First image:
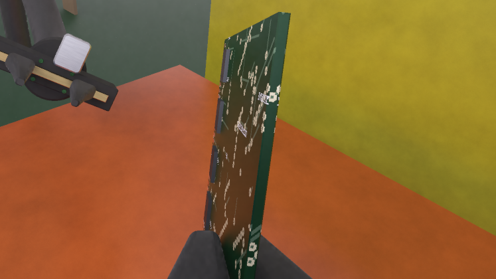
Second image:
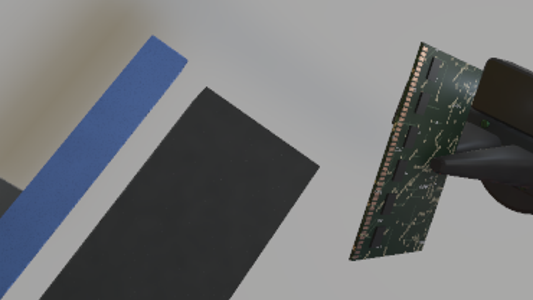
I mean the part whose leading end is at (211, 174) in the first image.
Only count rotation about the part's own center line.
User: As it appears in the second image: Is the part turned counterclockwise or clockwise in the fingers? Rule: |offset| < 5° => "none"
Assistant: Counterclockwise
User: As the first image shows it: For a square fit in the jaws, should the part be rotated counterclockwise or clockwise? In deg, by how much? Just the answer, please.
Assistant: Counterclockwise, 6°
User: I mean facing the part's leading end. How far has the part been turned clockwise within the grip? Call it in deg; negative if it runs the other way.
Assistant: -6
